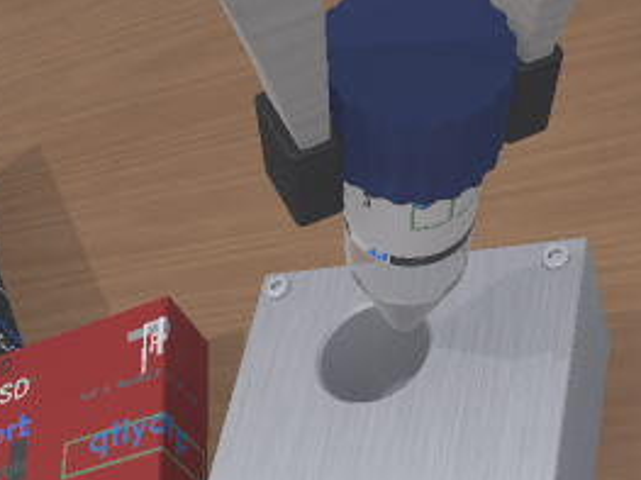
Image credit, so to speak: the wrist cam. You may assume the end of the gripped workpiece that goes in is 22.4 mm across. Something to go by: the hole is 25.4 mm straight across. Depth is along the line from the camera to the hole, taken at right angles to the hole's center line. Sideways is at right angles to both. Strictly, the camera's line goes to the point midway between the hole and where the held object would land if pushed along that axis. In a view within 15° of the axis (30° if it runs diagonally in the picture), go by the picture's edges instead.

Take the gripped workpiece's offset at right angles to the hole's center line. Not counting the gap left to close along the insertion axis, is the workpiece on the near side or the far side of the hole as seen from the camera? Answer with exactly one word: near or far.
near
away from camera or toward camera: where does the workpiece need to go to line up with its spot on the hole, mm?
away from camera, 5 mm
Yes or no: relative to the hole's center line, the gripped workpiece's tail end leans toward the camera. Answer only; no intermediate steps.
yes
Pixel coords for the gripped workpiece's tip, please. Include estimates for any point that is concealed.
(403, 320)
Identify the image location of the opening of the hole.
(372, 349)
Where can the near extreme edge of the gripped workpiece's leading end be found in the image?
(409, 331)
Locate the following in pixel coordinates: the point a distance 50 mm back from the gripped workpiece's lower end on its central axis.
(413, 120)
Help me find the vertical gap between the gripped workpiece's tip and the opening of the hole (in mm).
8 mm
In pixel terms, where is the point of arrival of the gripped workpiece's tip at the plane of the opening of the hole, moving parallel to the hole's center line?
(416, 343)
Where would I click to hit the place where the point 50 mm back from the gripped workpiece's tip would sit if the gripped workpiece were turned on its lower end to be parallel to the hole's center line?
(295, 116)
